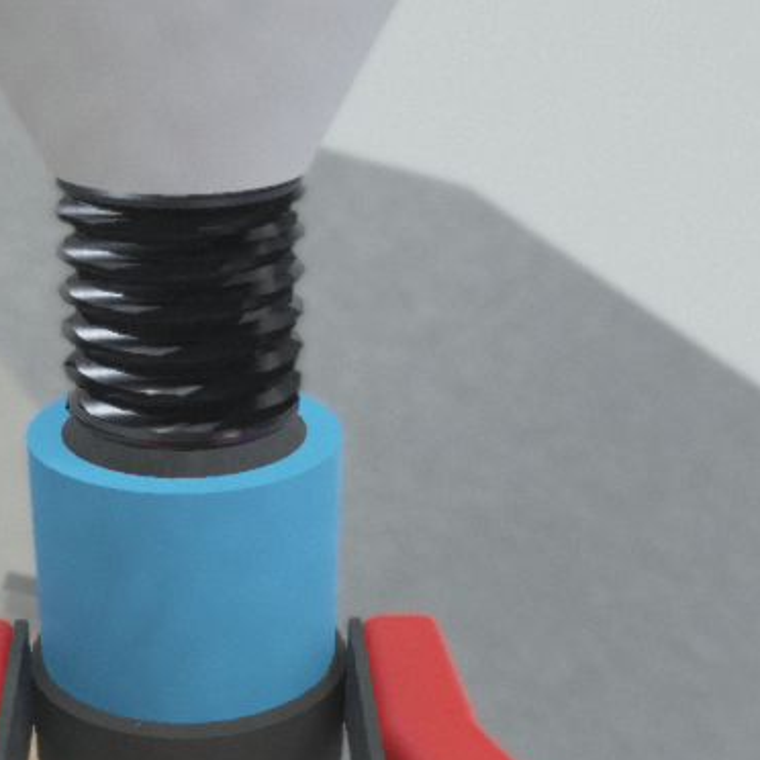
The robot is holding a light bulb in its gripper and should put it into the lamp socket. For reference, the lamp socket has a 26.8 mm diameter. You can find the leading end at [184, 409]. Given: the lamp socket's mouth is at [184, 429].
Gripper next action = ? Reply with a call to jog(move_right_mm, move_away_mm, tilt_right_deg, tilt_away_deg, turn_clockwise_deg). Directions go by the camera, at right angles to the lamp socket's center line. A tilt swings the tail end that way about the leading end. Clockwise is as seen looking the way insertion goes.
jog(-0.1, 0.2, 0, 0, 0)
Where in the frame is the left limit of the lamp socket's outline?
[61, 430]
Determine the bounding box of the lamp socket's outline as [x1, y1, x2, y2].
[62, 386, 307, 478]
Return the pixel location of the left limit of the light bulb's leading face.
[75, 411]
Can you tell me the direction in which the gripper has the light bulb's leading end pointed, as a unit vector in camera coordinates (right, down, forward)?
[-0.01, 0.88, 0.48]
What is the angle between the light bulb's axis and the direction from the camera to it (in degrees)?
69
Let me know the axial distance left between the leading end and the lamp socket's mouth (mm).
2
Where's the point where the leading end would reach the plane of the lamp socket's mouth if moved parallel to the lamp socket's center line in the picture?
[185, 429]
